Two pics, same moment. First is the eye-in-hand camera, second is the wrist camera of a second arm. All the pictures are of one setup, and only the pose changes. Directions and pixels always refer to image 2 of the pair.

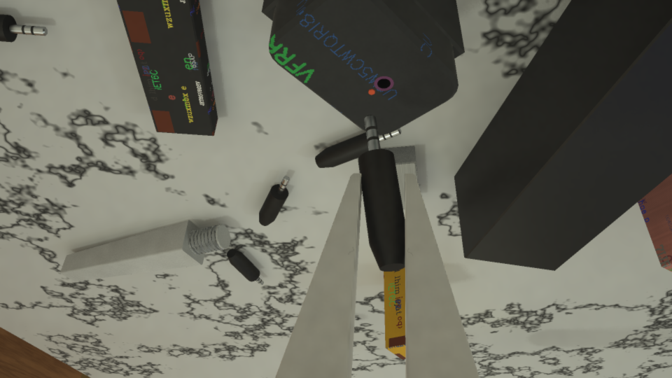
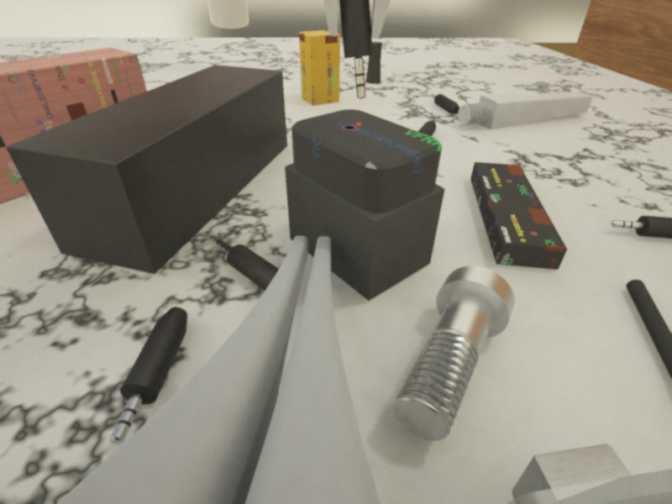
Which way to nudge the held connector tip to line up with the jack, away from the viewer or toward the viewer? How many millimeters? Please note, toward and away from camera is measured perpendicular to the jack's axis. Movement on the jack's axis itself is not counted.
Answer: Toward, 4 mm

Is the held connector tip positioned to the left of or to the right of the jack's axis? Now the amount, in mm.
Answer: Right, 4 mm
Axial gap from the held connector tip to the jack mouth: 10 mm

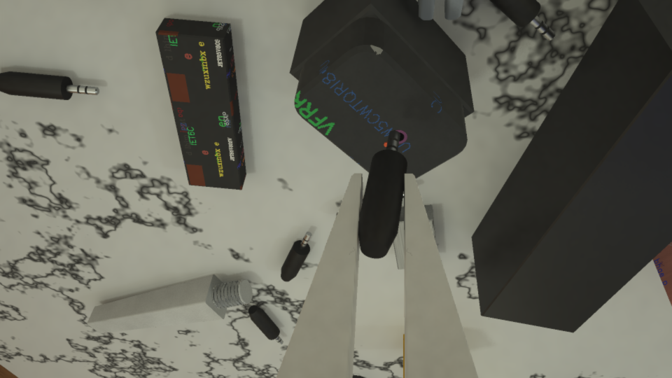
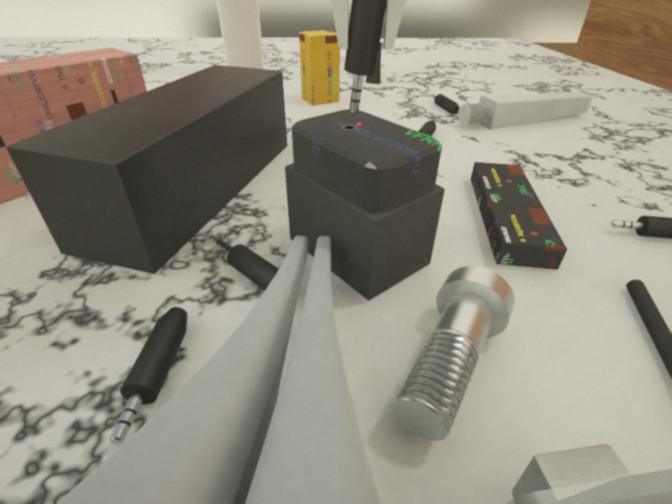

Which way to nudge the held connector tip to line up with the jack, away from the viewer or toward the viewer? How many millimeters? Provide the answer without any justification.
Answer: Away, 8 mm

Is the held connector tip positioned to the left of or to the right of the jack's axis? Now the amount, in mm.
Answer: Right, 1 mm
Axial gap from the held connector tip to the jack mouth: 8 mm

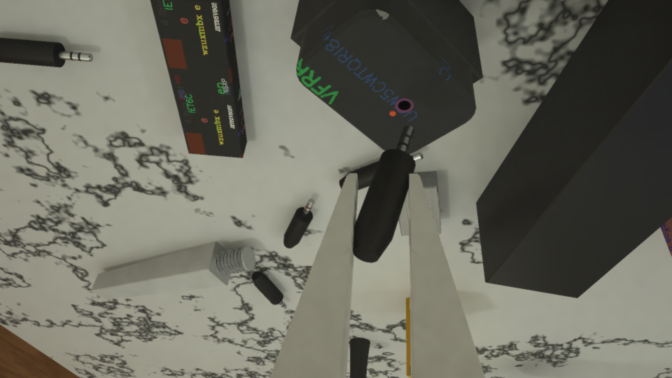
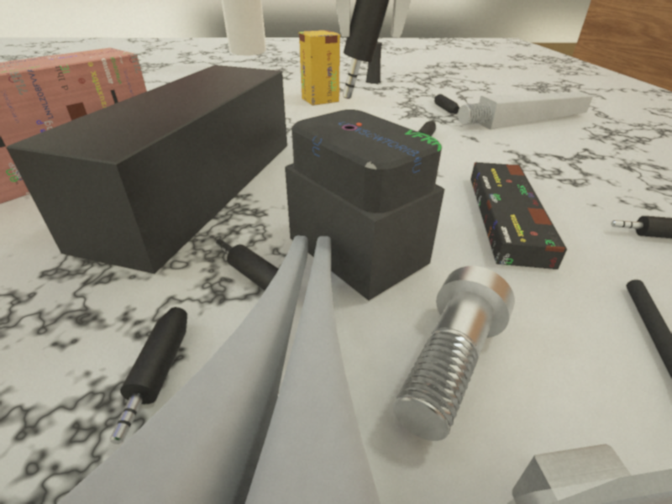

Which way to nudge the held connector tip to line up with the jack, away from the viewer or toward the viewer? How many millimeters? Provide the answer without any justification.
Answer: Away, 1 mm

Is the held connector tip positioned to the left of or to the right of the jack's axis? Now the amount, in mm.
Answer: Left, 1 mm
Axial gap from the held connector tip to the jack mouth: 11 mm

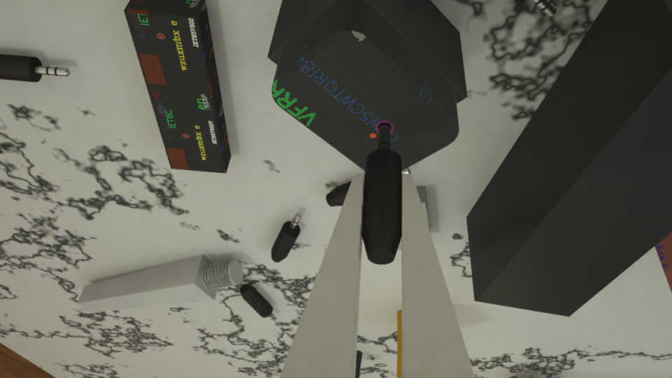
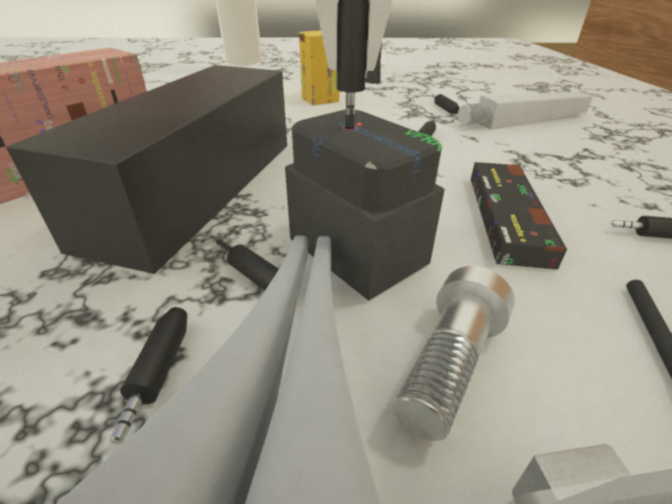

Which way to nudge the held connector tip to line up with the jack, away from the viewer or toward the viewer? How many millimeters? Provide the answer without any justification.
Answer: 0 mm

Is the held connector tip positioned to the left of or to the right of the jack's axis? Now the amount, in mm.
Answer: 0 mm
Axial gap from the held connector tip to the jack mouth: 0 mm
